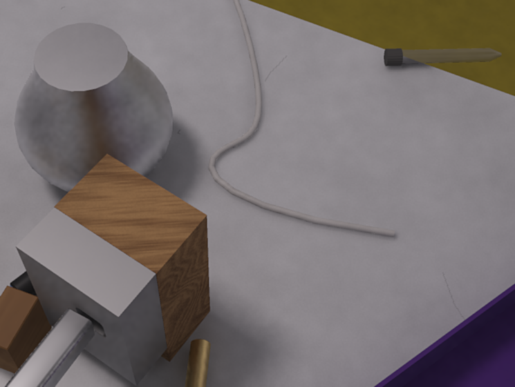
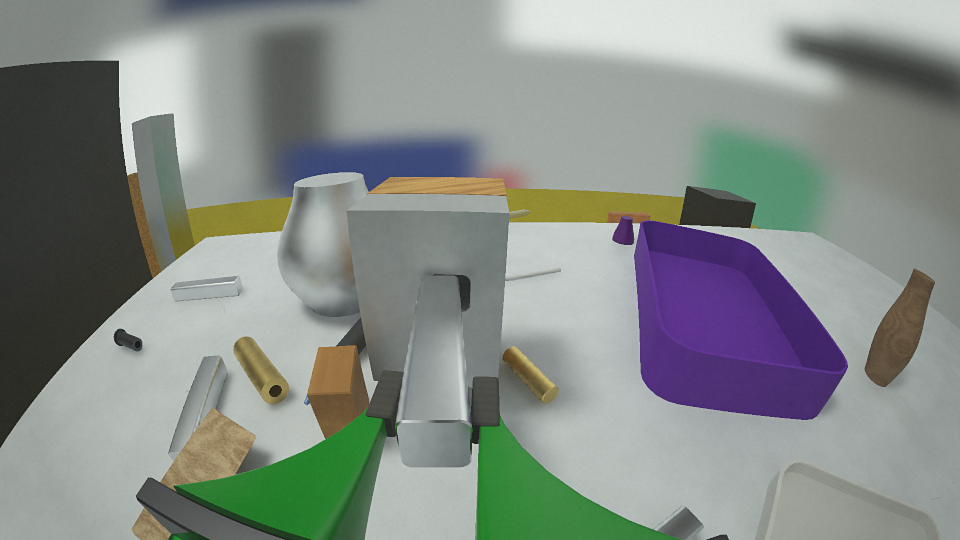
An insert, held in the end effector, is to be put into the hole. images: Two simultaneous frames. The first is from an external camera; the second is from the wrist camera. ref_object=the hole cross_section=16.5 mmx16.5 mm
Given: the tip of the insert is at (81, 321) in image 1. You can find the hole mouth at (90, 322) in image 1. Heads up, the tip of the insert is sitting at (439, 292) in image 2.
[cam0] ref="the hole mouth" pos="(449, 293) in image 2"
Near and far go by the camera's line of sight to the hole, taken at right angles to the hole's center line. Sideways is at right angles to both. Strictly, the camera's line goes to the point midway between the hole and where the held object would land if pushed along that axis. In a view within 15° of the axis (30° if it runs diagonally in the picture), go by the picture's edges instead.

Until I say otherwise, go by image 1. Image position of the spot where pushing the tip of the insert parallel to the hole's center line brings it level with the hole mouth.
(85, 317)

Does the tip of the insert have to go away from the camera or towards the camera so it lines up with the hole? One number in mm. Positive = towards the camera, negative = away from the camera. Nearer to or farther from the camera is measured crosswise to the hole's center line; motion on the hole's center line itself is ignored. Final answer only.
-0.3

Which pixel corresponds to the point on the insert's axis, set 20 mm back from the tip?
(55, 354)

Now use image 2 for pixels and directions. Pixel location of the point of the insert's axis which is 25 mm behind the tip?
(438, 324)

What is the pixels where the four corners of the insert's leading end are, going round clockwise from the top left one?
(420, 275), (458, 275), (458, 309), (421, 310)

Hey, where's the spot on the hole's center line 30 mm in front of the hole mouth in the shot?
(439, 339)

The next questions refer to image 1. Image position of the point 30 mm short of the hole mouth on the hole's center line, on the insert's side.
(47, 372)

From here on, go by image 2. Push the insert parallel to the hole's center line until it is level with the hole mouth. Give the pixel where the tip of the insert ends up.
(440, 289)

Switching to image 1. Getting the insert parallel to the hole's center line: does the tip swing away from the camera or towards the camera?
towards

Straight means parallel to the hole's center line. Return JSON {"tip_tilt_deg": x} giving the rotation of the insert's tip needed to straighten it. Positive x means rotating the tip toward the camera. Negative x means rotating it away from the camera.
{"tip_tilt_deg": 7.9}

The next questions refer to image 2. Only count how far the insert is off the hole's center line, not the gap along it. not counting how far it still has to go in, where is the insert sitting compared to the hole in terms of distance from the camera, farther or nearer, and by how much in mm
nearer, 1.0 mm

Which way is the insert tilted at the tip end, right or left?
Left
